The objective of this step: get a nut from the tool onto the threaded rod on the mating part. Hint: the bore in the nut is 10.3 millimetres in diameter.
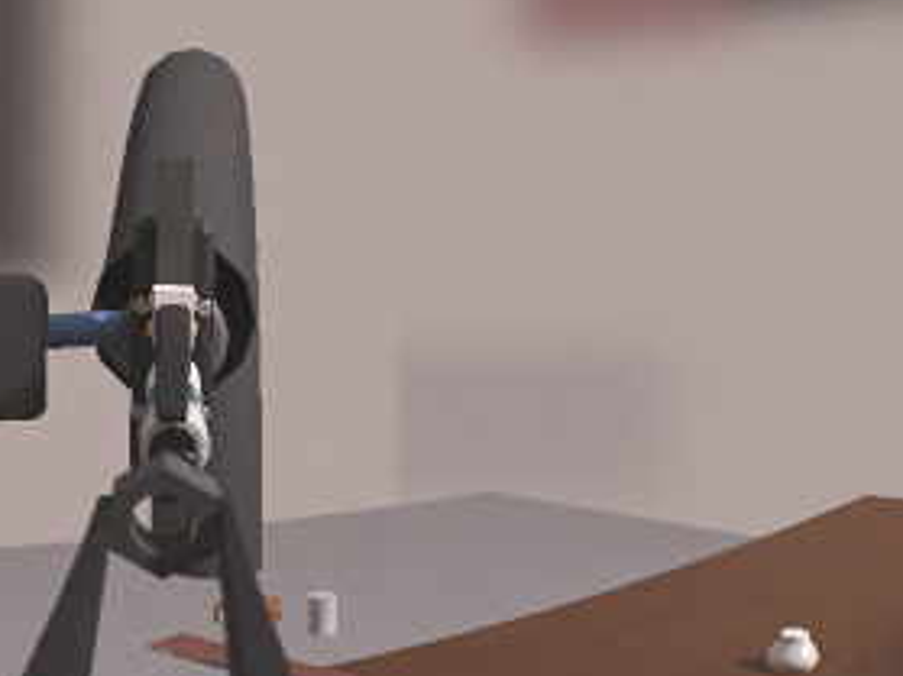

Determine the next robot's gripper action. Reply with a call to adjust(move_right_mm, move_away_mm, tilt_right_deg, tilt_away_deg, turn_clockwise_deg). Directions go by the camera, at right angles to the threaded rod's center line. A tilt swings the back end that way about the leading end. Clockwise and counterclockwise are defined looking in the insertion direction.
adjust(1.5, -0.4, 0, -3, 0)
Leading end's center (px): (165, 504)
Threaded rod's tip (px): (174, 475)
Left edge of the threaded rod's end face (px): (146, 475)
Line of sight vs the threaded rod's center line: 17°
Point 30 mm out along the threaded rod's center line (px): (174, 538)
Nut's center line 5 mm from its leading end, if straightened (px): (164, 515)
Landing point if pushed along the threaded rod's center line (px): (165, 477)
